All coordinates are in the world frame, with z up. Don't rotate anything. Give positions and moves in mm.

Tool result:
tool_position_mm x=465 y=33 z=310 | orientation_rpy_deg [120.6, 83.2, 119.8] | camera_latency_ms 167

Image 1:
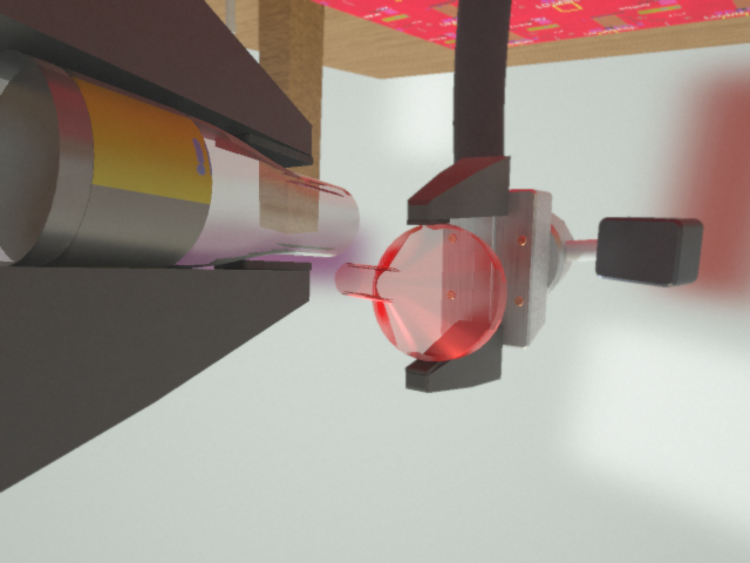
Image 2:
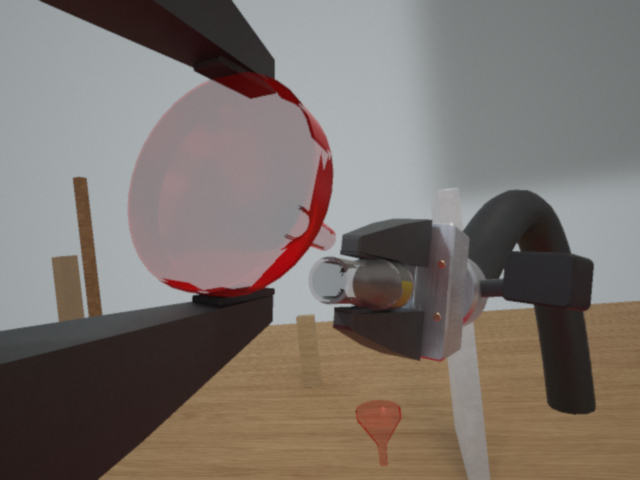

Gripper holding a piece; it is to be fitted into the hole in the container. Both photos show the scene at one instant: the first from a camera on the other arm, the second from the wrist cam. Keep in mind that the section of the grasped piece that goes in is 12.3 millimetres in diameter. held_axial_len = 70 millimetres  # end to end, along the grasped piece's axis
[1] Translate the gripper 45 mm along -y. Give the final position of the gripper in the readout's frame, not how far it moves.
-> x=465 y=-12 z=310
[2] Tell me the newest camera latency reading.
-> 167 ms
